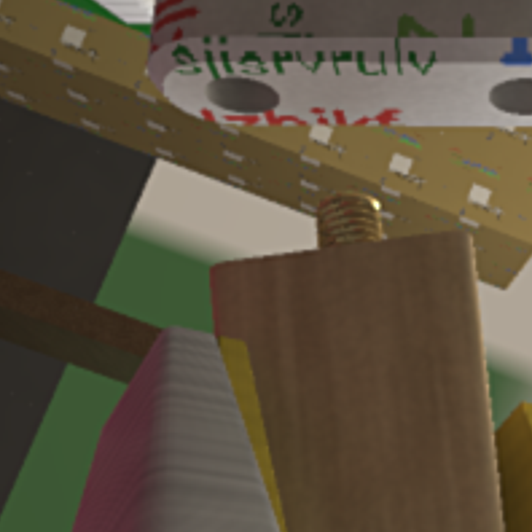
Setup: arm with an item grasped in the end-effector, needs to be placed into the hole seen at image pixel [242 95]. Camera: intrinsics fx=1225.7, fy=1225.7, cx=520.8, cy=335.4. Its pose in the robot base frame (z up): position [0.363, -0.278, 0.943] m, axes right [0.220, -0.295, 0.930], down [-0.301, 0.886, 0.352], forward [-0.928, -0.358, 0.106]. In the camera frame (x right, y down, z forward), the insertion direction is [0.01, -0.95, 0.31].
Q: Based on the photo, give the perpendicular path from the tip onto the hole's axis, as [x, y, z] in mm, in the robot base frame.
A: [5.0, 2.9, -9.6]
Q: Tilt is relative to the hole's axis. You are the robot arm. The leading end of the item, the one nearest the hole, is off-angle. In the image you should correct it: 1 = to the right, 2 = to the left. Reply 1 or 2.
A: 1
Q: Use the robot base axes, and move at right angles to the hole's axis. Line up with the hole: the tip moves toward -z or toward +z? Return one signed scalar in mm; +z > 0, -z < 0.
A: -9.6
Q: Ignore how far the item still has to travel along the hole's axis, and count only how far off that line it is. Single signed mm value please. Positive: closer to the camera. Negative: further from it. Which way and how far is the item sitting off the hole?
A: -5.1
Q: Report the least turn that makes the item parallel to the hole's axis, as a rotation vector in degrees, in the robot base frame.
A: [-7, -4, 12]
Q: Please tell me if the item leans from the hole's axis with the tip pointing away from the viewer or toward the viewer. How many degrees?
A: away, 13°
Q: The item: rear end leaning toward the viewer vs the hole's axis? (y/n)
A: yes
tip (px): x=347, y=209
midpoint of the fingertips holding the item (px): x=357, y=416
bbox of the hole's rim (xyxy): [204, 76, 280, 113]
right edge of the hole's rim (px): x=280, y=99
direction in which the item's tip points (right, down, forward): [-0.15, -0.86, 0.48]
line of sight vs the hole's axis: 62°
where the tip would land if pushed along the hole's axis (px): x=351, y=134
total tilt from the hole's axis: 14°
